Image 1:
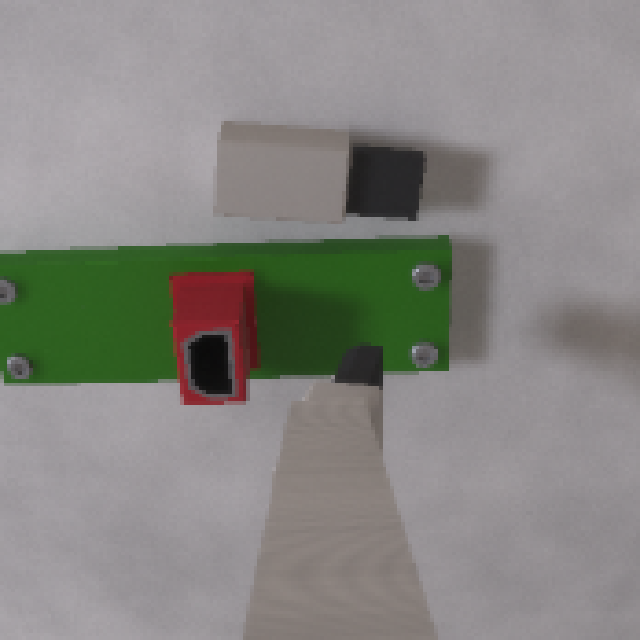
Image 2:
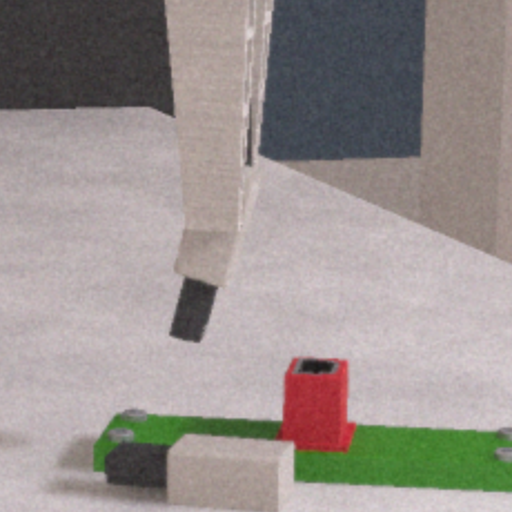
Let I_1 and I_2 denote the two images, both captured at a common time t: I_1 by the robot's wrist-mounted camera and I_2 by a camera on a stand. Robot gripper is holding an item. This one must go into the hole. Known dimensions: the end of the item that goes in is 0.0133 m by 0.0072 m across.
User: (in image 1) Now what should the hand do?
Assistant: Tilt the item's tail end 15 degrees to the right, pivoting on its tip. Move the item 30.3 mm to the left and 3.4 mm away from the viewer. Then guide it straight in.
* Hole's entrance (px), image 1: (209, 365)
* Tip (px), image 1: (364, 372)
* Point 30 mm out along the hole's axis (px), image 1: (197, 460)
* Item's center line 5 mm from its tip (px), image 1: (359, 387)
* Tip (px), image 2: (187, 334)
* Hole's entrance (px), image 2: (316, 366)
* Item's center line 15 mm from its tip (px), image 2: (204, 273)
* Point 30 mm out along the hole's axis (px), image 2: (319, 239)
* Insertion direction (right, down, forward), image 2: [-0.03, 0.93, 0.36]
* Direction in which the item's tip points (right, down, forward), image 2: [-0.29, 0.89, 0.36]
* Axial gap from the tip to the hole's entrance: 6.5 mm
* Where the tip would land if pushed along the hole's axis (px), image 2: (187, 362)
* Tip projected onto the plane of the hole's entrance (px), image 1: (362, 354)
